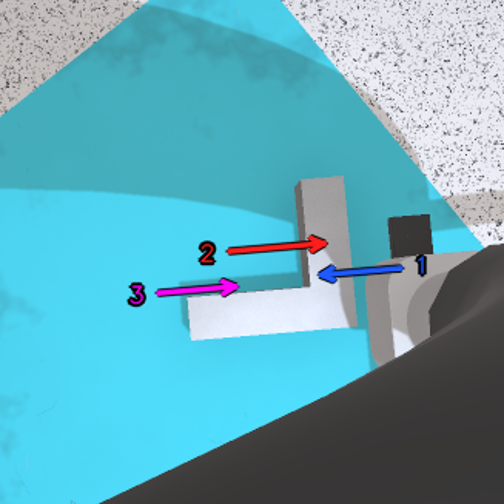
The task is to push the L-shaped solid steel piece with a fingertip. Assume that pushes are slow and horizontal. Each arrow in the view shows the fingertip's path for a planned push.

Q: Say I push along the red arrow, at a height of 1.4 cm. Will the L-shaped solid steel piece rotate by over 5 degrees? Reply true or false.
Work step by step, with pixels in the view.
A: The push goes from (229, 251) to (323, 243).
In the view, it goes mostly right.
The center of mass is at (290, 280).
The push's line passes above the center of mass.
Pushing right, above the center of mass, turns it clockwise.
Answer: true
